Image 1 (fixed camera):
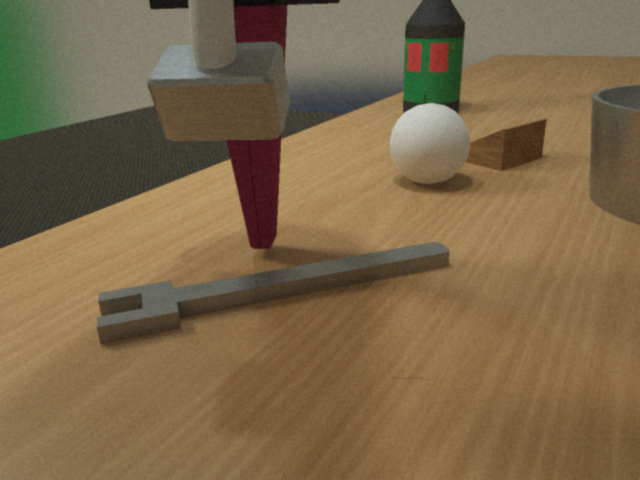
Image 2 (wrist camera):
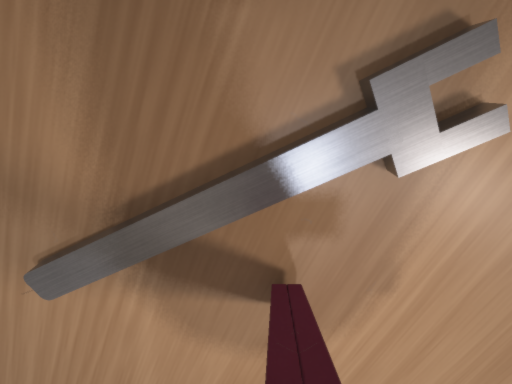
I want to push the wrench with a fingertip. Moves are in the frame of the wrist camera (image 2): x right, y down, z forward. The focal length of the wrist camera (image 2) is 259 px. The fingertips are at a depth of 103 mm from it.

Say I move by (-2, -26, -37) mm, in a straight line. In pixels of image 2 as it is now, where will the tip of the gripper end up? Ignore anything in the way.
(296, 255)

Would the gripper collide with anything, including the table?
No
